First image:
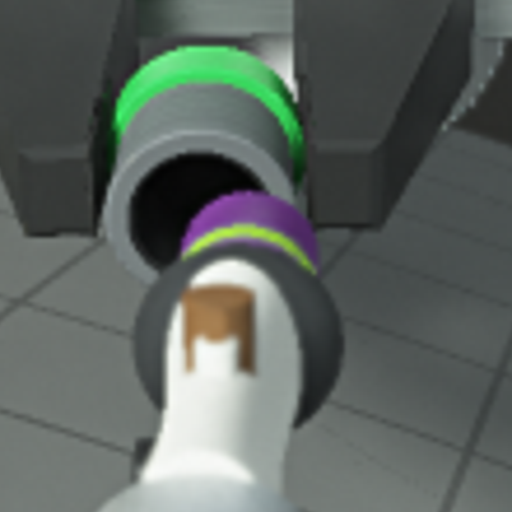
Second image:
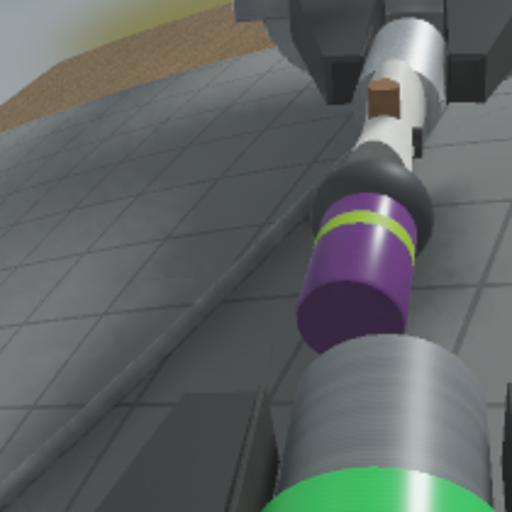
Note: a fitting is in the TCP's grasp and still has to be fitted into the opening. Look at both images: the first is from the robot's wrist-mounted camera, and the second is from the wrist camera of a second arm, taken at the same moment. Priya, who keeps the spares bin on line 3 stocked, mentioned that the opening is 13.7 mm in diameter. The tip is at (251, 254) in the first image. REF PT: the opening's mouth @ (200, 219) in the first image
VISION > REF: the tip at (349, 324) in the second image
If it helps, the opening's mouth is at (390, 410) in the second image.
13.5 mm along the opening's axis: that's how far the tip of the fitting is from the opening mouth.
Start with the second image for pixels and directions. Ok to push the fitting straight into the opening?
Not yet. Swing the fitting's back end 2° left and 4° away from the camera, pivoting on its tip. Shift the fitting 5 mm right and 1 mm away from the camera. Then guide it straight in.
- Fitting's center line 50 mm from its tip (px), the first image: (217, 490)
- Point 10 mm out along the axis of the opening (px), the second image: (393, 352)
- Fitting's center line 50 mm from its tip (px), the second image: (389, 136)
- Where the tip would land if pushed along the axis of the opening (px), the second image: (339, 400)
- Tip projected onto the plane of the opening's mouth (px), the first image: (250, 205)
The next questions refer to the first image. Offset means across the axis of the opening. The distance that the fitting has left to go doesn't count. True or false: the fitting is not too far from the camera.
True
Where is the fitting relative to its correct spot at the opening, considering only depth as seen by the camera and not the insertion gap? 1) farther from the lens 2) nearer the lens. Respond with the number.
2
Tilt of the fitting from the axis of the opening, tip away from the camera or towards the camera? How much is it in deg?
Away, 4°
